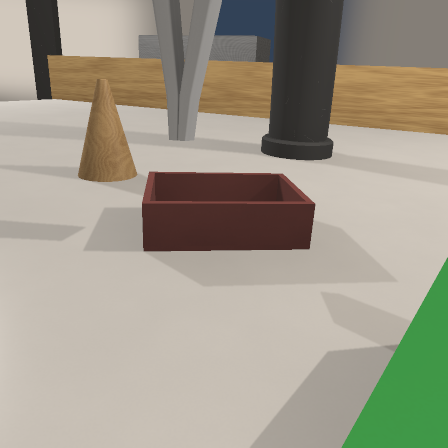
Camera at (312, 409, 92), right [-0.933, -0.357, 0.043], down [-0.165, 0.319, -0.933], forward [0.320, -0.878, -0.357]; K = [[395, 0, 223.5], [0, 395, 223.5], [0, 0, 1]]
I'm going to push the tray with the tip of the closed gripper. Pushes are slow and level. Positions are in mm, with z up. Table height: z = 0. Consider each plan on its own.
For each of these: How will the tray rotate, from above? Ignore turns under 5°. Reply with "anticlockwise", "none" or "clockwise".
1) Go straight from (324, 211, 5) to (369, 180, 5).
anticlockwise
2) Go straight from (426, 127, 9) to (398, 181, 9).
none
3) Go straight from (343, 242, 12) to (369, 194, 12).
anticlockwise
